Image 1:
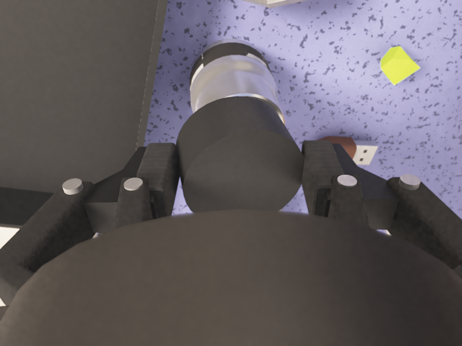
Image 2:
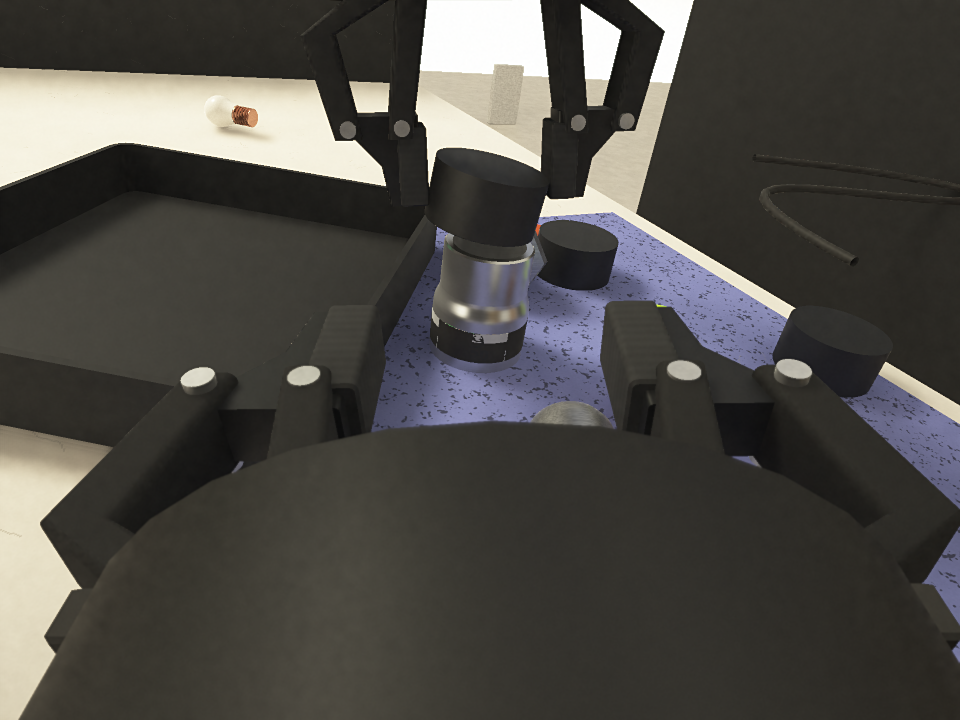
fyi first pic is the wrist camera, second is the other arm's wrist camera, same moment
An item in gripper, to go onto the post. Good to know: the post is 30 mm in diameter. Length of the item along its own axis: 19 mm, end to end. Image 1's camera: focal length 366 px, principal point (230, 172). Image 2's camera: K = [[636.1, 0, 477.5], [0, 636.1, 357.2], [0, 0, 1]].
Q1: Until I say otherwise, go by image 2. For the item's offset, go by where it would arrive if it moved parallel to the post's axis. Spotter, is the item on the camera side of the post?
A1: Yes
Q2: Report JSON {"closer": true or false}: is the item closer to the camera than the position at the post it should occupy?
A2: {"closer": true}
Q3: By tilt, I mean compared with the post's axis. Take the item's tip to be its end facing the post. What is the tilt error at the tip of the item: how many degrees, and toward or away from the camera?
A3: 3° toward the camera
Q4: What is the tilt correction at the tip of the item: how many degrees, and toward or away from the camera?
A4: 3° away from the camera
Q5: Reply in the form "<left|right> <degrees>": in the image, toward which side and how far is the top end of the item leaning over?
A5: right 6
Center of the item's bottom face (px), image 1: (231, 145)
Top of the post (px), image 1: (242, 133)
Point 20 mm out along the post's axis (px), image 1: (250, 172)
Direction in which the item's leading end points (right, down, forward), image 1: [-0.22, -0.63, 0.74]
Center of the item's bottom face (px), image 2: (479, 223)
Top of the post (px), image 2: (490, 243)
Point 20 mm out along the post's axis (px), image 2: (498, 183)
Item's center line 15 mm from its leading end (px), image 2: (490, 178)
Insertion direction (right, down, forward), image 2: [-0.12, 0.83, 0.54]
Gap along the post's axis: 0.63 cm
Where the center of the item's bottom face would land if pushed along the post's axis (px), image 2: (476, 242)
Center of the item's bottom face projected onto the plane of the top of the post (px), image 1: (229, 134)
